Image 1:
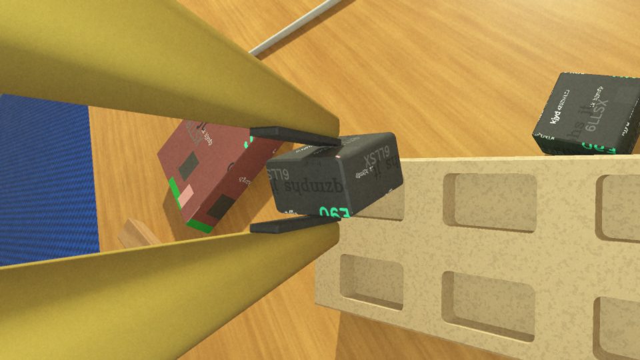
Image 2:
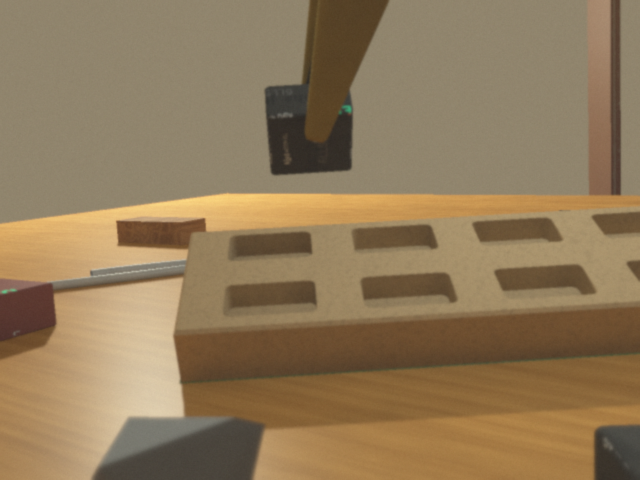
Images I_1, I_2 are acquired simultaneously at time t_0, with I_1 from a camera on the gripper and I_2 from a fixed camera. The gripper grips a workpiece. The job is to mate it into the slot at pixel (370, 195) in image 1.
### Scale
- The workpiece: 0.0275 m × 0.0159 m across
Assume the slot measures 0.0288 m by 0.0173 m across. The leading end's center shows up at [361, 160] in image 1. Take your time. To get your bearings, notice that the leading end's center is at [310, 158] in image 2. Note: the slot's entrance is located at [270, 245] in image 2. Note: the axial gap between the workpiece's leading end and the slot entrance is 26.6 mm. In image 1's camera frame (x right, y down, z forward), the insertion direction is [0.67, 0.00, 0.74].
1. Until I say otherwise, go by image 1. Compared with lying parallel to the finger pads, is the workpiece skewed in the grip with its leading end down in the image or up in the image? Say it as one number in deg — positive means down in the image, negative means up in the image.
-18.4
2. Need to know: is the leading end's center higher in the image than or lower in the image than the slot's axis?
higher
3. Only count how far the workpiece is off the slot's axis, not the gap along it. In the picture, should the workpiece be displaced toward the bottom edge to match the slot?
Yes
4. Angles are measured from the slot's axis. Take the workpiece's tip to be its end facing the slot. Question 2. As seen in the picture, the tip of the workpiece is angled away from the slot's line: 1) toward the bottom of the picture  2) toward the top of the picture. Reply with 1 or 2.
2
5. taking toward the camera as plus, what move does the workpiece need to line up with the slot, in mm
-16 mm
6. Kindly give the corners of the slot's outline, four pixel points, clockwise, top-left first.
[340, 172], [404, 172], [404, 222], [340, 216]
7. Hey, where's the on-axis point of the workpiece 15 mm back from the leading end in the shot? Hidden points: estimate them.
[330, 175]
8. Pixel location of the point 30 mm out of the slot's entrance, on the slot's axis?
[315, 198]
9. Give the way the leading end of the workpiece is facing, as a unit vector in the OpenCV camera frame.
[0.64, -0.31, 0.70]
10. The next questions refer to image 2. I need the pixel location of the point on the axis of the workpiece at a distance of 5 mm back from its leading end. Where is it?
[309, 147]
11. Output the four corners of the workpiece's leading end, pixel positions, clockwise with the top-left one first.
[270, 146], [346, 141], [350, 170], [272, 175]
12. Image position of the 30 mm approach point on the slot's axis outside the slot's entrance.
[263, 167]
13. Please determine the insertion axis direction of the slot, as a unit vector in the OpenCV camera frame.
[0.04, 0.86, 0.51]
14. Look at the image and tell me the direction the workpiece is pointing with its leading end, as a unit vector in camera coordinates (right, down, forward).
[0.01, 0.66, 0.75]
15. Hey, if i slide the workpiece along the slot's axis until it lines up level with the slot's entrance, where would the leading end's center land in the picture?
[313, 225]
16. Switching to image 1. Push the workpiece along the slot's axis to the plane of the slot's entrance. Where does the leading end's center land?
[407, 162]
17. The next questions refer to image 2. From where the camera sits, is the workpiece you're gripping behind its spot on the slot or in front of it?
Behind
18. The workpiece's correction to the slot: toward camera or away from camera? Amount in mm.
Toward camera, 12 mm.
